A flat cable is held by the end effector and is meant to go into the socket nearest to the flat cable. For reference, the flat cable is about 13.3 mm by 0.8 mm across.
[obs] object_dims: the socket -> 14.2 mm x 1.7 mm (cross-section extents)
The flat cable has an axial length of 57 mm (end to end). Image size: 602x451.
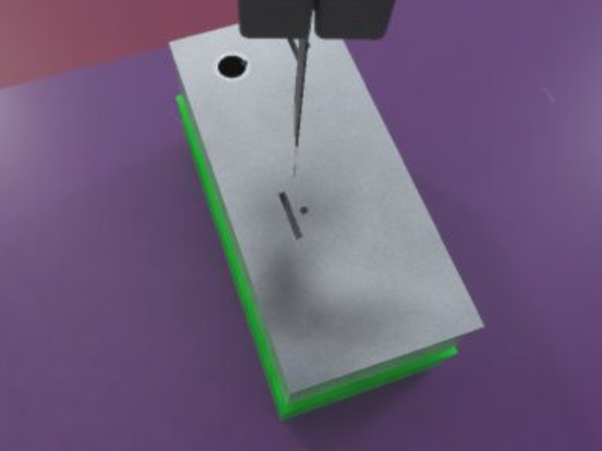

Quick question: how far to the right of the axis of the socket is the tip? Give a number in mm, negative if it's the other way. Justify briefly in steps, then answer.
Tip at (293, 152), socket at (290, 214)
Gap along the axis ≈ 28.2 mm
Pushed straight in, it lands at (288, 209)
Its miss has a component of 2.1 px left
Scale that way ≈ 3.69 px/mm
Offset = 2.1 / 3.69 = 0.6 mm
Answer: -0.6
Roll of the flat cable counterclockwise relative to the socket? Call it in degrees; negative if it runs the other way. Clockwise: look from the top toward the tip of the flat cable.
-19
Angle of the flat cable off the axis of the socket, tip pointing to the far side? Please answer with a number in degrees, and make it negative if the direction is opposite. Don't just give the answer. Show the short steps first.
Tip at (293, 152)
20 mm back along its center line: (299, 84)
If it were straight, that would be at (298, 94)
The difference has a component of 9.7 px to the far side
At about 4.35 px/mm, that's 9.7 / 4.35 = 2.2 mm
Its top leans asin(2.2 / 20) = 6° that way, so its tip points to the near side
Answer: -6
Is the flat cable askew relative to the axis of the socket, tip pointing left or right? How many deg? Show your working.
Tip at (293, 152)
20 mm back along its center line: (299, 84)
If it were straight, that would be at (298, 94)
The difference has a component of 0.5 px right
At about 5.32 px/mm, that's 0.5 / 5.32 = 0.1 mm
Its top leans asin(0.1 / 20) = 0° that way
Answer: 0°
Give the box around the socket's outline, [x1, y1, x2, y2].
[278, 191, 302, 238]
